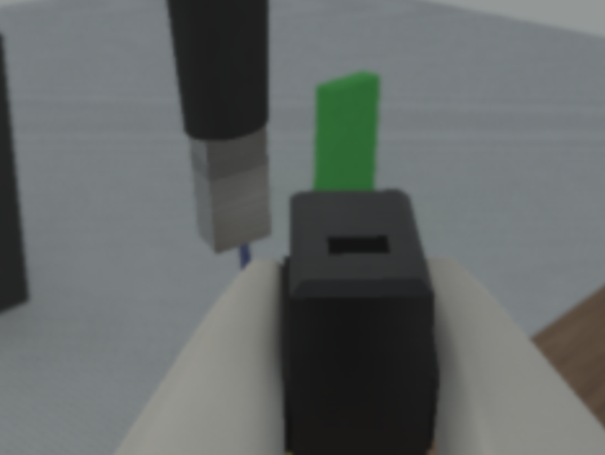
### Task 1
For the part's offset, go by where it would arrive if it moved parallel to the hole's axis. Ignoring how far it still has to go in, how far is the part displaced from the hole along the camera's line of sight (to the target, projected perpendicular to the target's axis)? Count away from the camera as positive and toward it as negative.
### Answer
-18.2 mm
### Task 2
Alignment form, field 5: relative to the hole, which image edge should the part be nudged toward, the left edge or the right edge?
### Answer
Right edge
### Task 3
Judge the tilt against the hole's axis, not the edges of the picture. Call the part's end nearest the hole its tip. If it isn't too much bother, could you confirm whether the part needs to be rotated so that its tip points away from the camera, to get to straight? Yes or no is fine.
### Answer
No
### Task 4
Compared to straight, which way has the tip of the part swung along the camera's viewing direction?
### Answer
Away from the camera
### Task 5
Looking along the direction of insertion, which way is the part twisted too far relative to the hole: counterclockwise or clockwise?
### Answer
counterclockwise
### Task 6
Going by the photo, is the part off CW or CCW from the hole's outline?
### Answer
It's off 29° CCW.
